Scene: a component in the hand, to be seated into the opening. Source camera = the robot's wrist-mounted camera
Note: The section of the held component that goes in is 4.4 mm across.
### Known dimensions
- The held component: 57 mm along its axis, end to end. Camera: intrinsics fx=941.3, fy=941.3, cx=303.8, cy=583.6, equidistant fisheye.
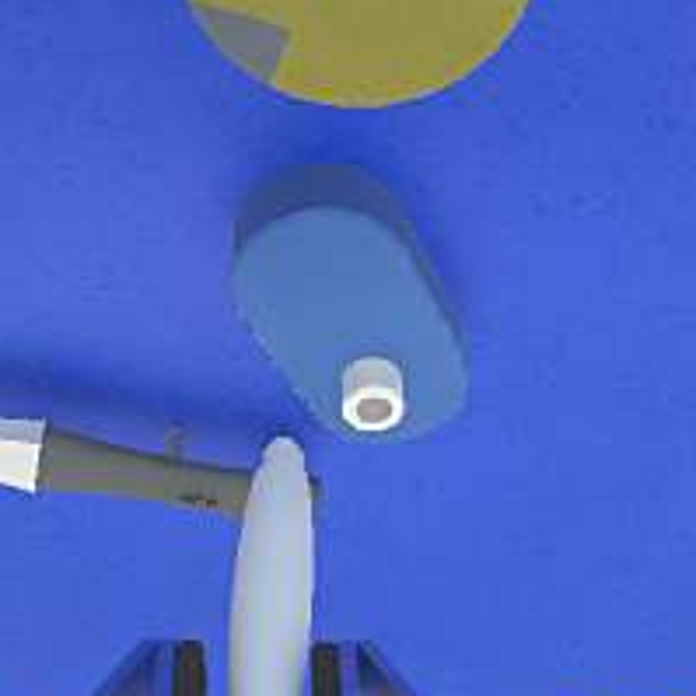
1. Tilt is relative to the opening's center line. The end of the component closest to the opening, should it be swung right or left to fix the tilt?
It should be swung left.
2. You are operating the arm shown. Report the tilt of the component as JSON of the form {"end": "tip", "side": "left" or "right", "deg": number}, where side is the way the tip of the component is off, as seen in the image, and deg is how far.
{"end": "tip", "side": "right", "deg": 2}
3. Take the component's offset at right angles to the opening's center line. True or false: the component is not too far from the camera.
True
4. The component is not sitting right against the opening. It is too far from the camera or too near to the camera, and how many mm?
Too near to the camera, by 9.2 mm.
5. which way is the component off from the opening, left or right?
left
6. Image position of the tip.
(283, 446)
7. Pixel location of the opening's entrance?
(373, 410)
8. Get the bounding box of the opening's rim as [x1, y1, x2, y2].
[354, 397, 392, 424]
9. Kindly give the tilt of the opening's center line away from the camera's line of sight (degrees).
43°
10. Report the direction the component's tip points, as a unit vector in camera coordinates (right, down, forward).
[0.04, -0.82, 0.57]
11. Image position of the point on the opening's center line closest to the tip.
(379, 496)
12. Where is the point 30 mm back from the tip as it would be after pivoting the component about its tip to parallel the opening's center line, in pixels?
(279, 669)
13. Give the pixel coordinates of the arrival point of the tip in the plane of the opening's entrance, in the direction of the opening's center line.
(285, 360)
